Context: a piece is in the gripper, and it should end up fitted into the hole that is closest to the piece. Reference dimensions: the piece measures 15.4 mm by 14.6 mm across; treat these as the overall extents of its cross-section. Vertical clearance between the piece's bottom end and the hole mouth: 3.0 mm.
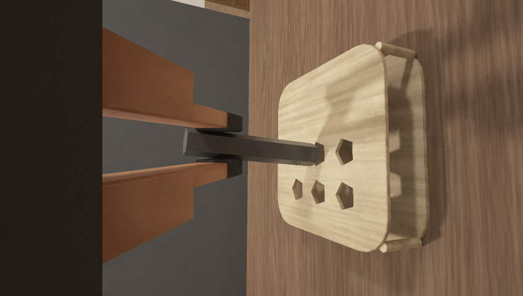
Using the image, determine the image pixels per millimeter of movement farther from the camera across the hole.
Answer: 0.9
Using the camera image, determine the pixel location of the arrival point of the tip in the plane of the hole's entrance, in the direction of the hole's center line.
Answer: (316, 155)
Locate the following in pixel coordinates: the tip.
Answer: (313, 154)
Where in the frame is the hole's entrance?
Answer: (318, 153)
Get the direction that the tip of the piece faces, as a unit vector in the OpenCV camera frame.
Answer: [0.91, 0.10, 0.41]
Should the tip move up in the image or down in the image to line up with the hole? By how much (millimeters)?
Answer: 1 mm up
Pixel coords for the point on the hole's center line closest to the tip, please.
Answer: (314, 153)
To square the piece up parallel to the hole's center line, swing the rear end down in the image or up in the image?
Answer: down
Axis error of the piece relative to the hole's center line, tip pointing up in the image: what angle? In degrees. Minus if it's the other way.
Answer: -4
